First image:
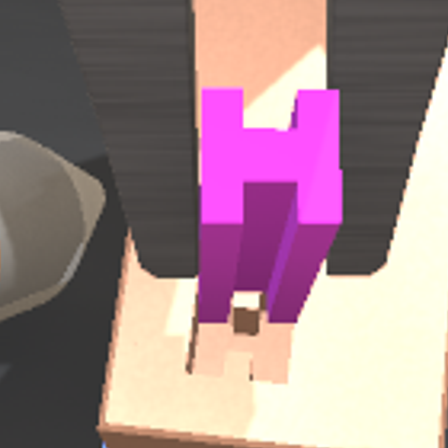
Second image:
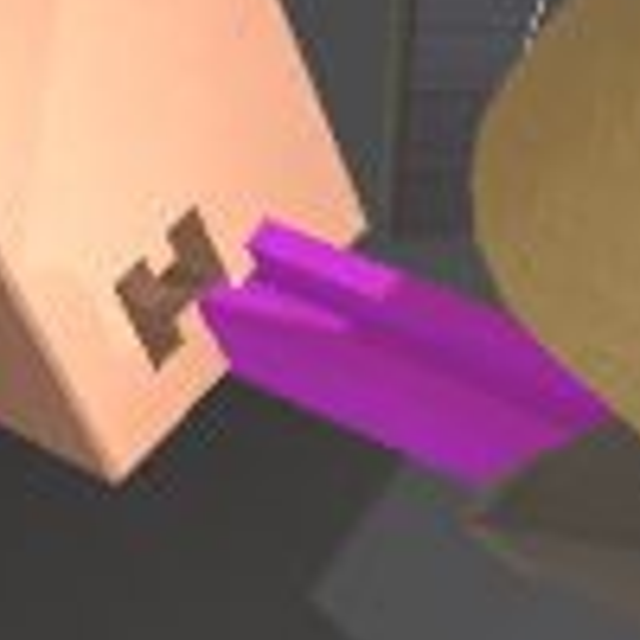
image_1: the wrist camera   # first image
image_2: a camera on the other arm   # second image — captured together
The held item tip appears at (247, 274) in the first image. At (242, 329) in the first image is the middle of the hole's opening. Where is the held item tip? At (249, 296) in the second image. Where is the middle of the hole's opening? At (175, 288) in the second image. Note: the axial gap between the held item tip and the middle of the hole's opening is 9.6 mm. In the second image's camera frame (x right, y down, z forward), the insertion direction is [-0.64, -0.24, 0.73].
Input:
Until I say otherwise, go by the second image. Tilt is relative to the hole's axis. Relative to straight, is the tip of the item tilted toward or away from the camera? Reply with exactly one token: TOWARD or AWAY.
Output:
TOWARD

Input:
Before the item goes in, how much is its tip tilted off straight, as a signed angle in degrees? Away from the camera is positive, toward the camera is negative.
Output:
-7.5°

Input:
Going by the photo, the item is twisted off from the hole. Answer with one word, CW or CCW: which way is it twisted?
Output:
CCW

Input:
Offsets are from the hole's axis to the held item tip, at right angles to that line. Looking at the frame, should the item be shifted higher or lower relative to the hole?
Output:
Lower

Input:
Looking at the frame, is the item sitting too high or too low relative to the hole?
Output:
Too high

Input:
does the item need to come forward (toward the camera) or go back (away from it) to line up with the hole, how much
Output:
back, 2 mm
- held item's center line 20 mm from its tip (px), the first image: (256, 229)
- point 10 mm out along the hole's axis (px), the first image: (241, 300)
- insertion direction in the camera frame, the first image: [0.00, 0.34, 0.94]
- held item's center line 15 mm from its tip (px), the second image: (404, 363)
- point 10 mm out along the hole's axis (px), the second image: (261, 324)
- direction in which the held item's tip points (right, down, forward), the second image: [-0.72, -0.29, 0.63]
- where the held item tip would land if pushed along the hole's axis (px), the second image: (166, 262)
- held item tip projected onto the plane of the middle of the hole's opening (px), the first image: (248, 303)

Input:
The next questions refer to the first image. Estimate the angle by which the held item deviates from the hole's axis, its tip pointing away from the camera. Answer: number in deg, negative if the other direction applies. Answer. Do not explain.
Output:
7.3

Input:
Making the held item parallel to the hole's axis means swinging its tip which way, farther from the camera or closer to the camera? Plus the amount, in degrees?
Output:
7.3 degrees closer

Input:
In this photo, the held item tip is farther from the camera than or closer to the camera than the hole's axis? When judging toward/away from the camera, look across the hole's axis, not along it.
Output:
farther

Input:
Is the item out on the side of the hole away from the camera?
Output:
Yes
